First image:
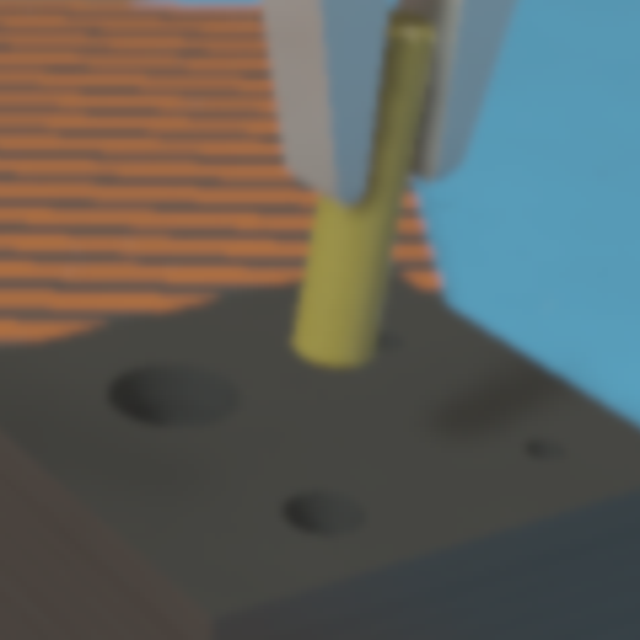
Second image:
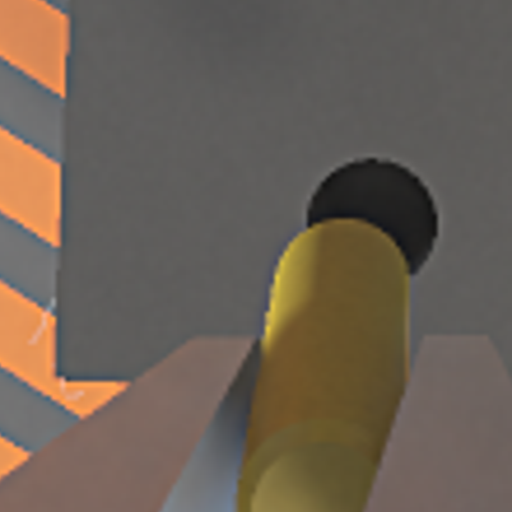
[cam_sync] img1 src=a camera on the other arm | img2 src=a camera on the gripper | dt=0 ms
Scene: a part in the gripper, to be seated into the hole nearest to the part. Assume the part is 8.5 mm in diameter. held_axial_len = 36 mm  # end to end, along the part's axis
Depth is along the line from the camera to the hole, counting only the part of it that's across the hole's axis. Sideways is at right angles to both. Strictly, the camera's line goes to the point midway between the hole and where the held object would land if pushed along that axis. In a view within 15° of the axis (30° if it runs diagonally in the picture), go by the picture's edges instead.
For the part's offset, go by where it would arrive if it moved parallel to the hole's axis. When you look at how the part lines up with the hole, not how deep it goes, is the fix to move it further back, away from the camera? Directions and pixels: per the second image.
Yes
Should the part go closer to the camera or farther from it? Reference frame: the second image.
Farther
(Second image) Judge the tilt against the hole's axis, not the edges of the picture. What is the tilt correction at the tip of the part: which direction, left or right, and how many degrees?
Right, 6°
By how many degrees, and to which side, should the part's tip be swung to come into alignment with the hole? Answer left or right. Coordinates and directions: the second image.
6 degrees, right
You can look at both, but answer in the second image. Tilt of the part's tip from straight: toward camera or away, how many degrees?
Away, 3°
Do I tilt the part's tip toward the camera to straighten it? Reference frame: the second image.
Yes.
